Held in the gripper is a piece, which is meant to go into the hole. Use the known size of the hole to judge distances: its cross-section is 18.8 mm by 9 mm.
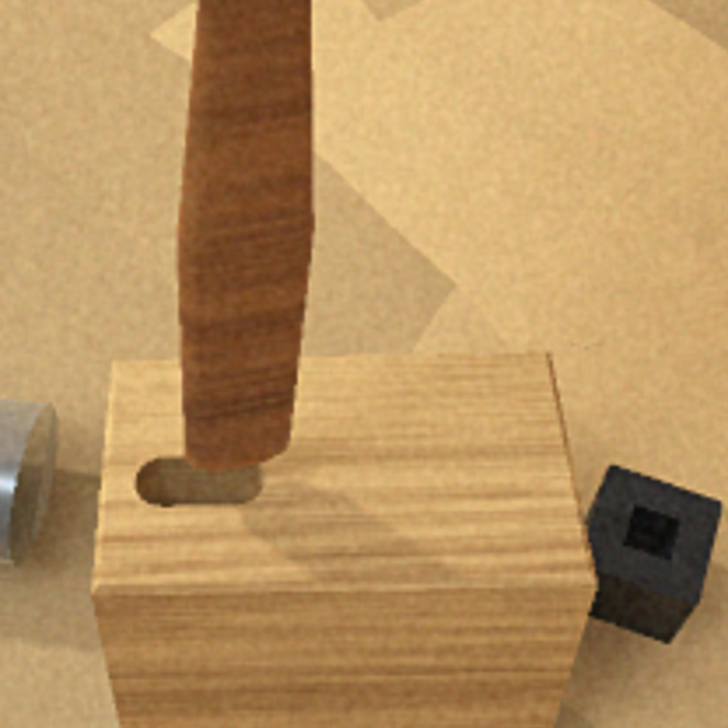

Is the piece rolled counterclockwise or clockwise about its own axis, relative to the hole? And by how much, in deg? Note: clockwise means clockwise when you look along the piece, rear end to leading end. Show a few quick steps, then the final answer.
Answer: Across its leading end, its midline runs from [206, 464] to [267, 451]
Matched to the hole, that would run from [205, 457] to [268, 458]
So it's rolled about 13° counterclockwise
=> counterclockwise, 13 degrees

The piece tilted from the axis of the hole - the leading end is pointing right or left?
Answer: left

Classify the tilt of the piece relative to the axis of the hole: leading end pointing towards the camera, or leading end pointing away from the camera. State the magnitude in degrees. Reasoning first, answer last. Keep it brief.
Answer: Leading end at [237, 458]
50 mm back along its center line: [244, 263]
If it were straight, that would be at [221, 195]
The difference has a component of 62.1 px towards the camera
At about 6.11 px/mm, that's 62.1 / 6.11 = 10.2 mm
Its rear end leans asin(10.2 / 50) = 12° that way, so its leading end points away from the camera
=> away, 12 degrees

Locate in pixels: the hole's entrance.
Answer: [199, 480]

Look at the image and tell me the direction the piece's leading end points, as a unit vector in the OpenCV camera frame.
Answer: [-0.06, 0.50, 0.86]

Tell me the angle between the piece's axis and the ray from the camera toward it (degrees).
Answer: 25 degrees

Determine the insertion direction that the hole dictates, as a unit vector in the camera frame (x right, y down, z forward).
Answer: [0.00, 0.67, 0.75]

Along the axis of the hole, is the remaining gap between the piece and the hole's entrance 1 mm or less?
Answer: no

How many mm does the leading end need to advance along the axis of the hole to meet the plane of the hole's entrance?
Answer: 4.7 mm

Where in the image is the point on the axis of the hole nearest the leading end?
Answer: [197, 461]

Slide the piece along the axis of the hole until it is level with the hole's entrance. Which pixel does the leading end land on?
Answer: [238, 477]

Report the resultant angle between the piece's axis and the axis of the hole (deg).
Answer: 12 degrees
